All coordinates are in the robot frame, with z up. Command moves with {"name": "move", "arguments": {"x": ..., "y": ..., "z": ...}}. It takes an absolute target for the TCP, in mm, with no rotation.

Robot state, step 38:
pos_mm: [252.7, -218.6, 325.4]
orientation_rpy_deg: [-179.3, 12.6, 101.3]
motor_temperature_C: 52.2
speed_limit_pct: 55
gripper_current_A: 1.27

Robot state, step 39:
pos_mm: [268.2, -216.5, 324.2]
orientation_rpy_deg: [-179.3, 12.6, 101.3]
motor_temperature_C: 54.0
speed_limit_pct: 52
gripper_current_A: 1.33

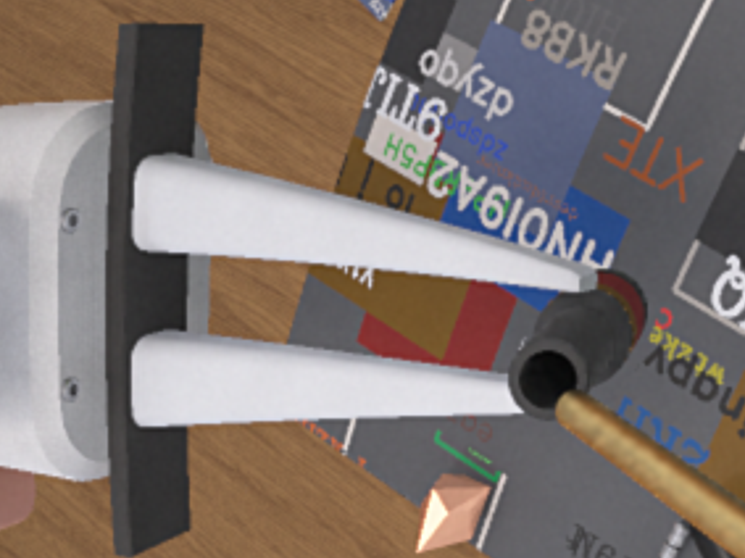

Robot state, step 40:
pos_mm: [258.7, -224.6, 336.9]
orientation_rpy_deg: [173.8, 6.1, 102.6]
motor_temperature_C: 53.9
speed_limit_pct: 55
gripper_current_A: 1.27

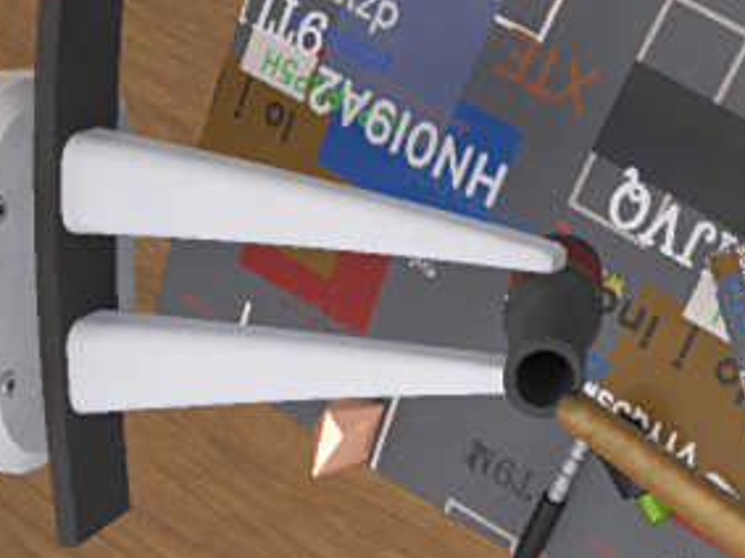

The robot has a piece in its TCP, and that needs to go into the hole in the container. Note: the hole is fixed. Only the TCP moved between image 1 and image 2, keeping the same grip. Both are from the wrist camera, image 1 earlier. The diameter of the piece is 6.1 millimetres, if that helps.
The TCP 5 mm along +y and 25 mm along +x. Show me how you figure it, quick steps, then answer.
Now at [258.7, -224.6, 336.9]
Move by [25.0, 5.0, 0.0]
x: 258.7 + 25.0 = 283.7
y: -224.6 + 5.0 = -219.6
z: 336.9 + 0.0 = 336.9
Answer: {"name": "move", "arguments": {"x": 283.7, "y": -219.6, "z": 336.9}}
